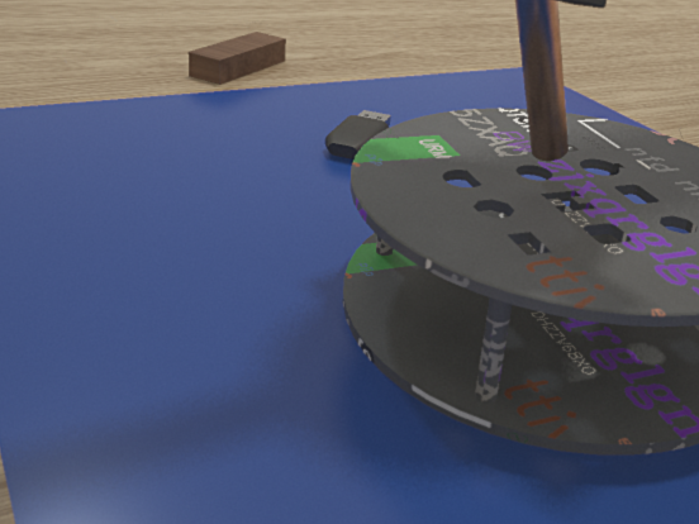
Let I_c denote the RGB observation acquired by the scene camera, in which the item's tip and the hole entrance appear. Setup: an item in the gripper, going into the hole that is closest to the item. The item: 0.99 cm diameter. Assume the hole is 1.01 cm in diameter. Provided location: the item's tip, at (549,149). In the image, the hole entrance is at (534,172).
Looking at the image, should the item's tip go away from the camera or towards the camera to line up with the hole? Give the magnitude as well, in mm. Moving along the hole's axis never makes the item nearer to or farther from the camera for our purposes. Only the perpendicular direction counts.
away, 2.4 mm

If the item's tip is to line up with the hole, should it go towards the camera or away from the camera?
away

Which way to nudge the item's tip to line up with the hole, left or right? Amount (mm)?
left, 3.0 mm

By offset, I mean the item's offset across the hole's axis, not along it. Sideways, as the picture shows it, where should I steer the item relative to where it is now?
Further left

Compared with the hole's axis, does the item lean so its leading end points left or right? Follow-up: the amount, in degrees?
right, 12°

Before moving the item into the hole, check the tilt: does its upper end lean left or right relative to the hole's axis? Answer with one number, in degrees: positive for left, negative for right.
+12

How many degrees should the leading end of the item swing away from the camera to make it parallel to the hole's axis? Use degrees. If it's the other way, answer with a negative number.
-18

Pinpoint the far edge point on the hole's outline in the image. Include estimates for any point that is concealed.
(535,165)

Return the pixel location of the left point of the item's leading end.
(531,149)

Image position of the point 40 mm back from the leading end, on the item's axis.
(537,15)

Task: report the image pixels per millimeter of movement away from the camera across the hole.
1.4

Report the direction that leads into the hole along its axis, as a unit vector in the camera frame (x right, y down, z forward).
[-0.12, 0.90, 0.42]

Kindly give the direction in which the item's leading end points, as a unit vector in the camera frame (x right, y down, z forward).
[0.14, 0.75, 0.65]

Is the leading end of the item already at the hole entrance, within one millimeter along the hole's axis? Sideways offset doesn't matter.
no

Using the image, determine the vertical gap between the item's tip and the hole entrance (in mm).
8.3 mm

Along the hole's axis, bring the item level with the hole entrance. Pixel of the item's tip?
(544,177)

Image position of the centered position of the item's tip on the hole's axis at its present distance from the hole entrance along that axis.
(539,144)
